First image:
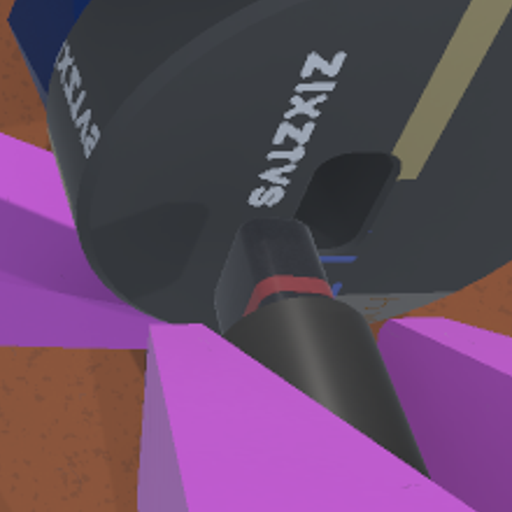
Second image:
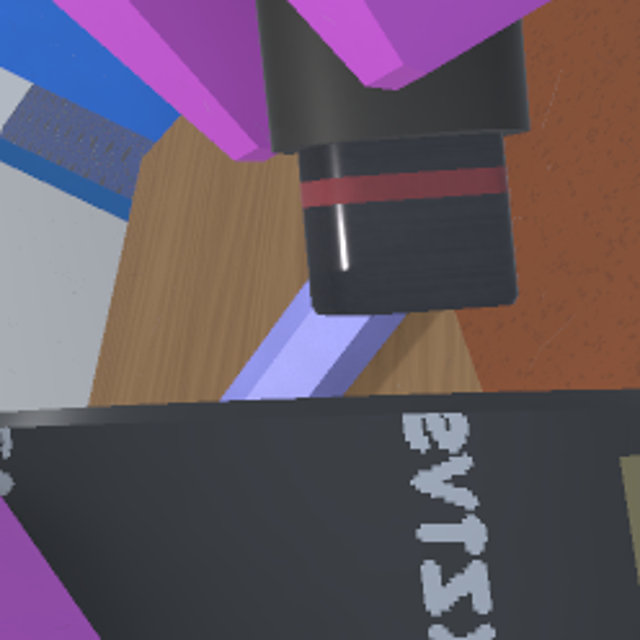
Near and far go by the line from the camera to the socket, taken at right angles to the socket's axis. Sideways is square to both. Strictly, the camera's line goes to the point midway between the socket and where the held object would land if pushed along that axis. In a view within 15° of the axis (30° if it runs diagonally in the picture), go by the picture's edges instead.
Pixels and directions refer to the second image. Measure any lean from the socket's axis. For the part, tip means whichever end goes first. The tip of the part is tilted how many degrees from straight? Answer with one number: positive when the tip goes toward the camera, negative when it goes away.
-8°
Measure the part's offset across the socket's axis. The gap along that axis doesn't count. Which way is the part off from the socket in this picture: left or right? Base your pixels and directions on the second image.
right
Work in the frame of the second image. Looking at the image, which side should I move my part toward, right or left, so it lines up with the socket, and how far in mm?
Left, 6.1 mm
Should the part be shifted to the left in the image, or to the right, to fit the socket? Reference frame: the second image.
It should be shifted to the left.
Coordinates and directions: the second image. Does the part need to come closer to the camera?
No.
